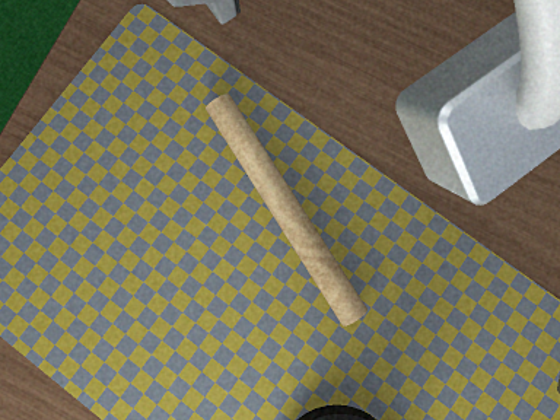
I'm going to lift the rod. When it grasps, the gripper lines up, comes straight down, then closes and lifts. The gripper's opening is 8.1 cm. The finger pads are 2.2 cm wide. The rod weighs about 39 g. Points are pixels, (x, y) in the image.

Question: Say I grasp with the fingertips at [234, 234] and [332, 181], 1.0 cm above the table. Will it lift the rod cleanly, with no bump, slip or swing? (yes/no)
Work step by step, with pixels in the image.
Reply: Way in: clear.
The fingers overlap it by 1.1 cm from their tips.
Width at the pads: 2.2 cm
Once gripped, the pads press on it about 5° from head-on.
Weight: about 39 g
Center of mass: [284, 206], 0.1 cm horizontally from the middle of where it's gripped
The pads can hold that.
Answer: yes
